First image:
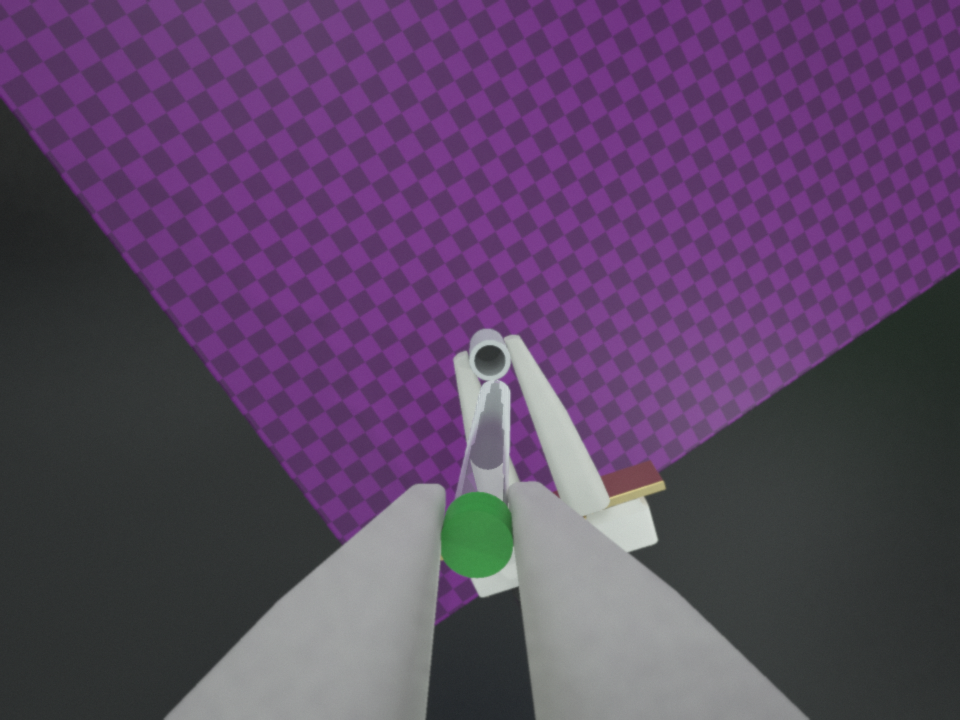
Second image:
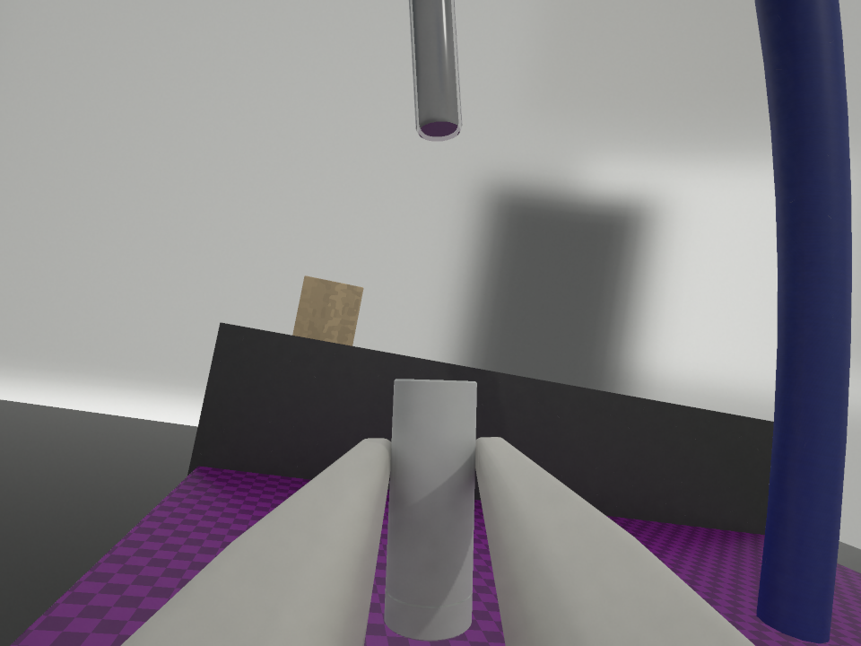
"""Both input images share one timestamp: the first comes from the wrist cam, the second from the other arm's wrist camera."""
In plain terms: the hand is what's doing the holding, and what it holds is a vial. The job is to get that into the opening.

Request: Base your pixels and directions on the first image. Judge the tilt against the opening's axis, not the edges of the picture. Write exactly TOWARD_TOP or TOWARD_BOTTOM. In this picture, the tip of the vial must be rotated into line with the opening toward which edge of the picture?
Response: TOWARD_BOTTOM
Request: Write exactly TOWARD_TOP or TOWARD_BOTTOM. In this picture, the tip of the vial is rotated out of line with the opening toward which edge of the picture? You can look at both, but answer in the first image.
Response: TOWARD_TOP
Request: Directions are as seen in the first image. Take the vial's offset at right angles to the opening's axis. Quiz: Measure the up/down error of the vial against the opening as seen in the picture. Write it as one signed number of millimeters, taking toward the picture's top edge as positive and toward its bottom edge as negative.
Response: -2.8 mm
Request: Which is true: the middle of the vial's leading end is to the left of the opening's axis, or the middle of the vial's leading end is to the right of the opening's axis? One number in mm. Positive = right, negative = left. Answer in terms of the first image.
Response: -0.1
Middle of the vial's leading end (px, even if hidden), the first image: (494,394)
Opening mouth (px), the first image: (489,360)
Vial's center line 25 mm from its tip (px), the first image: (491,416)
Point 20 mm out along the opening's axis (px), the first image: (491,368)
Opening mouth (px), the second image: (435,380)
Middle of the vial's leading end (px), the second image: (439,131)
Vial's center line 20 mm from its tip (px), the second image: (434,51)
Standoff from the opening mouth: 58.3 mm
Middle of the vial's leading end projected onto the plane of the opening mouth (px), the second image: (431,380)
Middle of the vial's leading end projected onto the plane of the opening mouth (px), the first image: (489,366)
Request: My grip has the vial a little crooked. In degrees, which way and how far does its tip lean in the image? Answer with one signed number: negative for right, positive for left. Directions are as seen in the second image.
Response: -5°
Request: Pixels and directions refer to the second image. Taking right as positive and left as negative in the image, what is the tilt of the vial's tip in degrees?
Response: 5°
